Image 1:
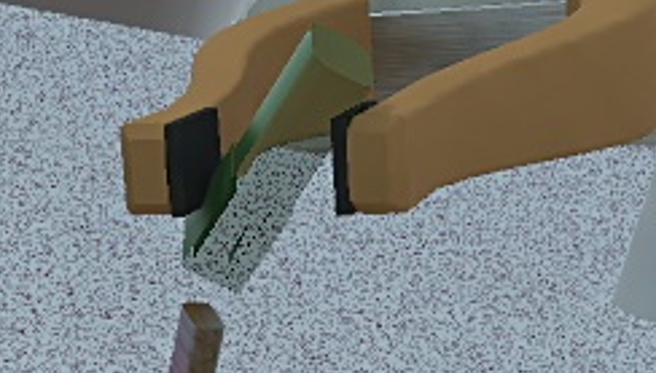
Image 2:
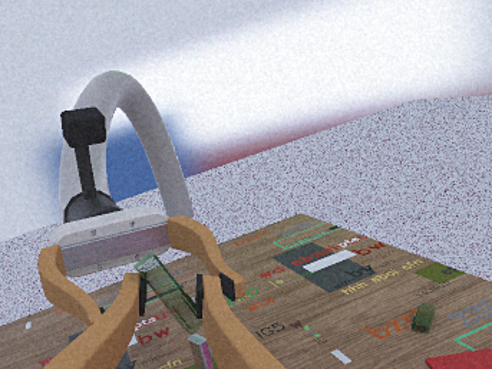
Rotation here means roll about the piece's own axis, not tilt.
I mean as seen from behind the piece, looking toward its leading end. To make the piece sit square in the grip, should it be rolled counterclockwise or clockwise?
clockwise
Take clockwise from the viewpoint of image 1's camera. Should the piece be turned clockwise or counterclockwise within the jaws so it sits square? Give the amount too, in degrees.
24° clockwise
